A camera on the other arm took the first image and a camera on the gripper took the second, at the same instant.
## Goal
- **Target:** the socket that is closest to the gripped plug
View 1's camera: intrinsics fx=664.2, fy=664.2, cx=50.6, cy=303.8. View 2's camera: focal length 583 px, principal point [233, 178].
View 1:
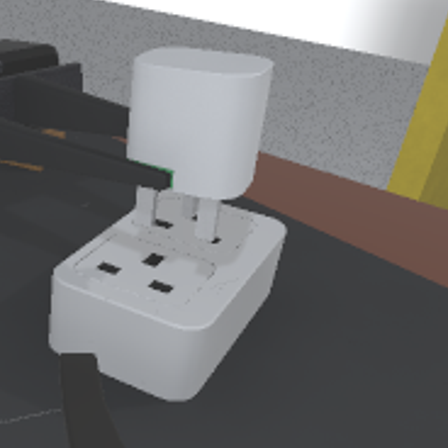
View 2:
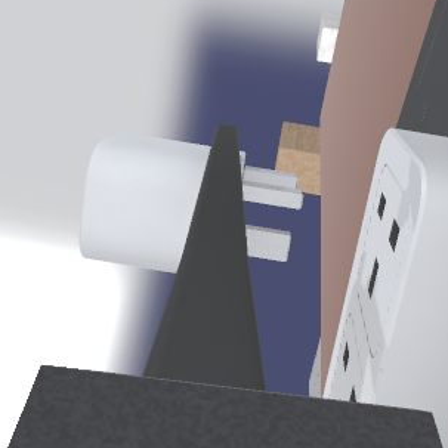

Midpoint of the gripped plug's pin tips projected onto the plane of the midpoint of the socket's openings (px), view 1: [172, 276]
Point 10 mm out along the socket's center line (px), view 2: [341, 246]
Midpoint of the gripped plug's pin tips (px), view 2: [293, 222]
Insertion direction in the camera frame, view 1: [-0.05, 0.84, 0.55]
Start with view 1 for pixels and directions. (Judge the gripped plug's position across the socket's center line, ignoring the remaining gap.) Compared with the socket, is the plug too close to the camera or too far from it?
Too close
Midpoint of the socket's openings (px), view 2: [379, 252]
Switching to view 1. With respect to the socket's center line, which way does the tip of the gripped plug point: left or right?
Right
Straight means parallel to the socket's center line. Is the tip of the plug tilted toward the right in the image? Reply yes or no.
yes
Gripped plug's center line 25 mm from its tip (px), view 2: [207, 208]
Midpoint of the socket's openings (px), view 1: [145, 267]
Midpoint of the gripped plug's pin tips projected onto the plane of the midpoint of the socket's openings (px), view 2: [373, 236]
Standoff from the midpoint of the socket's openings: 23 mm
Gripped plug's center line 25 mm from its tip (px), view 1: [191, 154]
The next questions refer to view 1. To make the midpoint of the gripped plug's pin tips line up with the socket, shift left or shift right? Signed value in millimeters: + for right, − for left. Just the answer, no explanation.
-11
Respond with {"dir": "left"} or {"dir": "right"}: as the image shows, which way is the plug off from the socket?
{"dir": "right"}
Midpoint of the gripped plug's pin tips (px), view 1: [182, 221]
